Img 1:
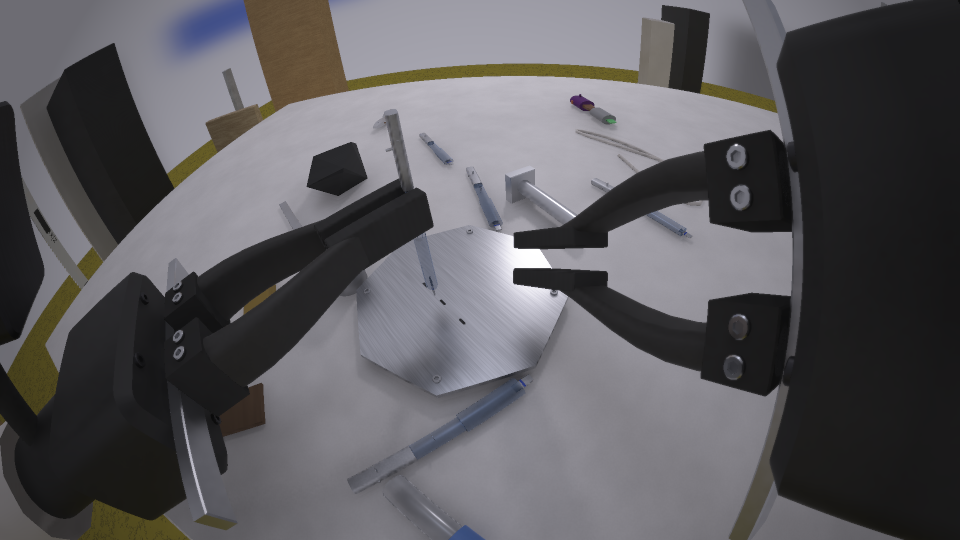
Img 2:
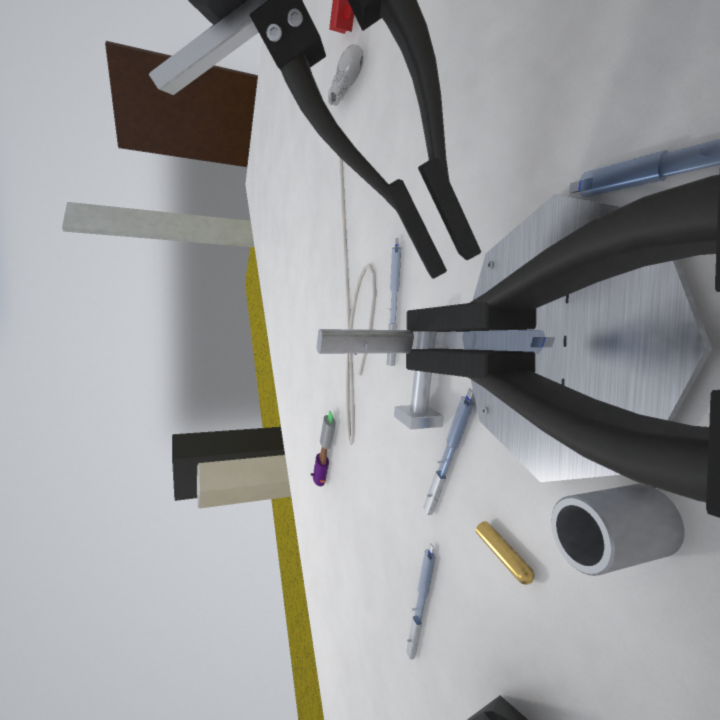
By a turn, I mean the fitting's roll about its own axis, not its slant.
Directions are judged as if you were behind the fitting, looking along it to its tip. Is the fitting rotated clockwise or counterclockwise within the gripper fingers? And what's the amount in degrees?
20° clockwise
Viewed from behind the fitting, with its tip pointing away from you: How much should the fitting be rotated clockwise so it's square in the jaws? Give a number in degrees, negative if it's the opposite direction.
-20
